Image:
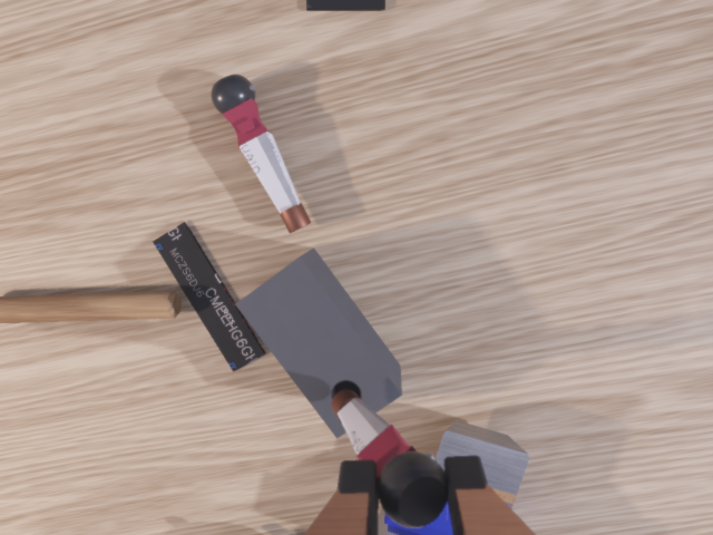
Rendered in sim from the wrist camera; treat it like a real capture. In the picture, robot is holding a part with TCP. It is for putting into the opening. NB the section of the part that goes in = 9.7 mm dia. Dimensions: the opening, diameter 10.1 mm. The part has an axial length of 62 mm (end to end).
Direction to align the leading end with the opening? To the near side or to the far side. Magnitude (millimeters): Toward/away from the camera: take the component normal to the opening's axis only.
0.0 mm
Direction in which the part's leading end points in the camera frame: [-0.31, -0.09, 0.95]
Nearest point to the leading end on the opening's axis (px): [344, 402]
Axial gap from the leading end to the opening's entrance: 7.0 mm
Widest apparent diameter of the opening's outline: 28 px
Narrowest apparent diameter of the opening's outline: 26 px

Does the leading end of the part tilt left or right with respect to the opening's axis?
Left

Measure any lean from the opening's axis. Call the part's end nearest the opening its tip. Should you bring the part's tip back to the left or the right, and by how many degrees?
The right, 20.9°
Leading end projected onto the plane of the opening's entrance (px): [346, 394]
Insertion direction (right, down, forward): [0.07, -0.13, 0.99]

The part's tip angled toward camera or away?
away
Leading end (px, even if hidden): [344, 402]
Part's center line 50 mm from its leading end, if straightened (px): [325, 486]
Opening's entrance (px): [346, 394]
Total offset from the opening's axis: 0.1 mm
